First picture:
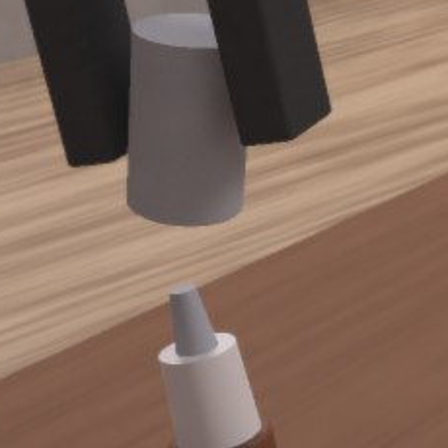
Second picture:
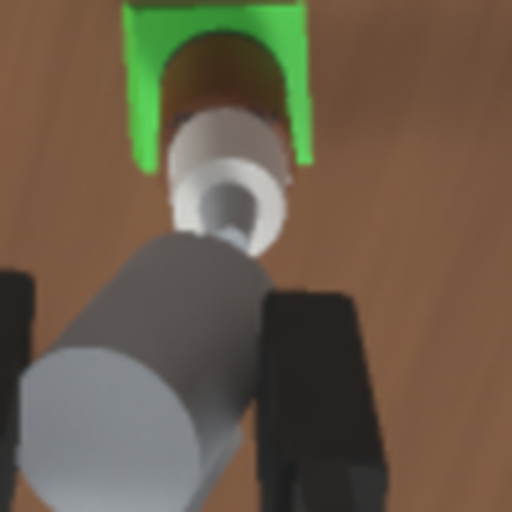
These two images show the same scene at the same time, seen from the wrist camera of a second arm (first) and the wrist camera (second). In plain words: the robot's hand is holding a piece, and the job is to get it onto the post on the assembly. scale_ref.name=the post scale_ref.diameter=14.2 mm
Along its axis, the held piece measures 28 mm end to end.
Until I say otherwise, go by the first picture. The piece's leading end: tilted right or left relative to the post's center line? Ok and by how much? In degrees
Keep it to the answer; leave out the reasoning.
left, 15°
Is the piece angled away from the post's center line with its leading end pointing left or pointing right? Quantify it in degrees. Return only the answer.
left, 15°
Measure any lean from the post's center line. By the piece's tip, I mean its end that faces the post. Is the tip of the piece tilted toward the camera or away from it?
away
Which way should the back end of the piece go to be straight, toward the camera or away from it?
Away from the camera, by 10°.
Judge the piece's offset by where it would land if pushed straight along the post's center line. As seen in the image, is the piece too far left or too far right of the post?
Too far right
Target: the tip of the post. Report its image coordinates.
(182, 289)
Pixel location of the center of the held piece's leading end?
(184, 204)
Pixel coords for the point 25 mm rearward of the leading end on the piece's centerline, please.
(192, 50)
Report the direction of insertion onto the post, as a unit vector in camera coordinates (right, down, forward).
[0.24, 0.94, 0.24]
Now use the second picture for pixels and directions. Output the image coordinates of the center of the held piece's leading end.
(200, 313)
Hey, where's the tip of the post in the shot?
(230, 246)
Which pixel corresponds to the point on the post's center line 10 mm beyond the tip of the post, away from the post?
(232, 285)
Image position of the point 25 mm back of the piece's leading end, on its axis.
(114, 425)
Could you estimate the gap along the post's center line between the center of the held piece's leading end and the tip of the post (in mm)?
13 mm
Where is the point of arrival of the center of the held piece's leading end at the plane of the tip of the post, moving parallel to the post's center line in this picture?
(200, 258)
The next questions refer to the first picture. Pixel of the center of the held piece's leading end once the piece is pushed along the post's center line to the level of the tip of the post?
(204, 284)
